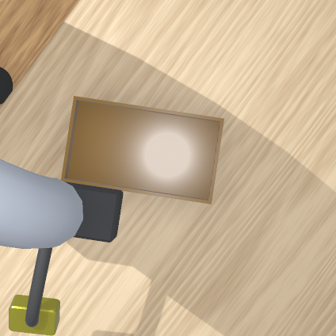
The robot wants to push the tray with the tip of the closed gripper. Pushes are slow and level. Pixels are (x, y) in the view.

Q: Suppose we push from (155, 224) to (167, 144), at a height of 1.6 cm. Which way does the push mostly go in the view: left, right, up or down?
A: up

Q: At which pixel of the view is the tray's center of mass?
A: (143, 150)

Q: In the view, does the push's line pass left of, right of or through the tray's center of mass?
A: Right of it

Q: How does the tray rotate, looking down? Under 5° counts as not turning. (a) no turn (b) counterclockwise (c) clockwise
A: b
